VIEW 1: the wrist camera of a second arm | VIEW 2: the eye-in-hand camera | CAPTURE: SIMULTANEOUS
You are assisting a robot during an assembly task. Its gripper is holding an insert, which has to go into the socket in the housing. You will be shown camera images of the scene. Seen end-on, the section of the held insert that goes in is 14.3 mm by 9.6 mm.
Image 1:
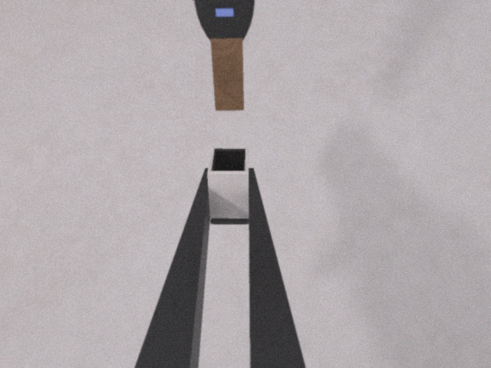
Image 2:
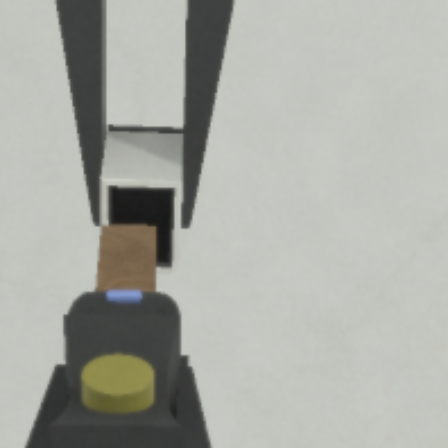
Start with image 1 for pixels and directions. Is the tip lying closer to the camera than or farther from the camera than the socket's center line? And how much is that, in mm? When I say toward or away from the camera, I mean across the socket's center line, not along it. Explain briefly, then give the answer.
Image 1: tip at [230, 102], socket at [229, 159]
Image 2: tip at [129, 260], socket at [140, 227]
Let g be the gap along the axis, d the offset away from image 1's camera, and s the offset to the right in image 1
s ≈ 0.9 mm
In image 1 it looks 19.7 mm out along the axis: 0.86 g + 0.5 d = 19.7
In image 2 it looks 5.8 mm out along the axis: 0.48 g + 0.87 d + 0.08 s = 5.8
Solving: g = 28.1 mm, d = -8.9 mm
So: Closer, 8.9 mm

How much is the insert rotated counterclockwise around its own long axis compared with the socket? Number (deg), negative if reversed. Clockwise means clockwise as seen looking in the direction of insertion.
+1

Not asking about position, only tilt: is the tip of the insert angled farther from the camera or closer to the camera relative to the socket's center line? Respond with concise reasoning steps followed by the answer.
Tip at [230, 102]
30 mm back along its center line: [226, 10]
If it were straight, that would be at [228, 9]
The difference has a component of 0.6 px closer to the camera
At about 0.64 px/mm, that's 0.6 / 0.64 = 0.9 mm
Its tail end leans asin(0.9 / 30) = 2° that way, so its tip points farther from the camera
So: Farther

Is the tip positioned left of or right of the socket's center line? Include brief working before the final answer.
Tip at [230, 102], socket at [229, 159]
Gap along the axis ≈ 27.9 mm
Pushed straight in, it lands at [231, 170]
Its miss has a component of 2.2 px right
Scale that way ≈ 2.54 px/mm
Offset = 2.2 / 2.54 = 0.9 mm
So: Right

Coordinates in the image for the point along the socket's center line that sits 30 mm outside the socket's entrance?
[227, 87]

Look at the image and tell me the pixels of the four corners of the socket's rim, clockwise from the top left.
[216, 149], [243, 149], [243, 169], [213, 169]

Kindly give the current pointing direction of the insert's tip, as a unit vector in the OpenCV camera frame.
[0.02, 0.81, 0.58]

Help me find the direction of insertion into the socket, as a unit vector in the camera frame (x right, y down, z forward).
[0.00, 0.83, 0.56]

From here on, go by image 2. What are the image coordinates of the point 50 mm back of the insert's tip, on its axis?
[122, 428]

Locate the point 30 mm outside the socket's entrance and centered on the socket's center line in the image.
[135, 308]

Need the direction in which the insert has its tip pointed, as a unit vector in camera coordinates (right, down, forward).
[-0.02, -0.59, 0.81]

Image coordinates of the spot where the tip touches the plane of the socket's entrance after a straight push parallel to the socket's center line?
[134, 188]
